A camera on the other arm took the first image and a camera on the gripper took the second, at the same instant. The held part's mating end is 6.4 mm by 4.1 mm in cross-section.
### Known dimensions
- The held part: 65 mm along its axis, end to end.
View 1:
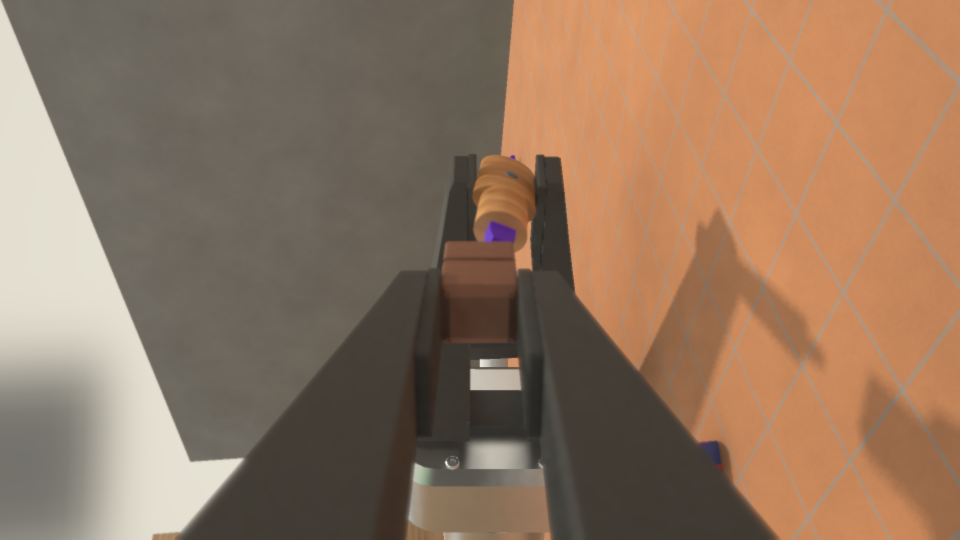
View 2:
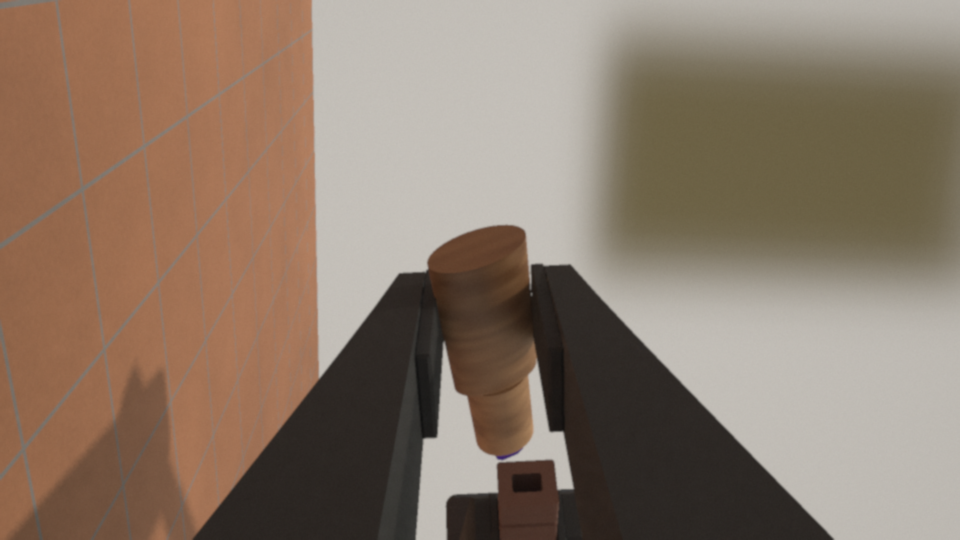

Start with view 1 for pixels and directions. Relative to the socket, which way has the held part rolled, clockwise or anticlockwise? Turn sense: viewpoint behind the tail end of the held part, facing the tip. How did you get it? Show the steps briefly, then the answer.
Across its tip, its midline runs from (490, 241) to (507, 247)
Matched to the socket, that would run from (490, 244) to (507, 244)
So it's rolled about 21° anticlockwise
=> anticlockwise

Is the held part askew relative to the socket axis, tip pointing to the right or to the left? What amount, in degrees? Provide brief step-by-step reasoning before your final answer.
Tip at (499, 244)
50 mm back along its center line: (506, 184)
If it were straight, that would be at (495, 183)
The difference has a component of 11.2 px to the right
At about 3.54 px/mm, that's 11.2 / 3.54 = 3.2 mm
Its tail end leans asin(3.2 / 50) = 4° that way, so its tip points to the left
=> left, 4°

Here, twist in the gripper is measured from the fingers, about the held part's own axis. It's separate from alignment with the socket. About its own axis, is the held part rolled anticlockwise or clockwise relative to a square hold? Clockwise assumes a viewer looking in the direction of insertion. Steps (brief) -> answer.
Across its tip, its midline runs from (490, 241) to (507, 247)
Square in the fingers, that would run from (490, 244) to (507, 244)
So it's rolled about 21° anticlockwise
=> anticlockwise

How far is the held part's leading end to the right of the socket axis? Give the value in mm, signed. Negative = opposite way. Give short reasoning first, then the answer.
Tip at (499, 244), socket at (479, 267)
Gap along the axis ≈ 13.7 mm
Pushed straight in, it lands at (500, 267)
Its miss has a component of 21.2 px to the right
Scale that way ≈ 4.85 px/mm
Offset = 21.2 / 4.85 = 4.4 mm
=> 4.4
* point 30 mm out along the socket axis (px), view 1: (479, 221)
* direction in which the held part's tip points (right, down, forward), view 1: [-0.06, 0.37, -0.93]
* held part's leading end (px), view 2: (507, 452)
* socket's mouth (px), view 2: (527, 482)
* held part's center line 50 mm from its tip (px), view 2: (485, 306)
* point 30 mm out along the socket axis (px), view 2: (527, 411)
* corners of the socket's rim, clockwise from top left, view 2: (511, 474), (541, 472), (543, 491), (512, 492)
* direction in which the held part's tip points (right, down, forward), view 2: [0.10, 0.69, 0.72]
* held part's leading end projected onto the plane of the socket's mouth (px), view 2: (508, 483)

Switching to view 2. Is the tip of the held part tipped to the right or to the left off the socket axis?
right

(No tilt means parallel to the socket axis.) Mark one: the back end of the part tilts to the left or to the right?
left
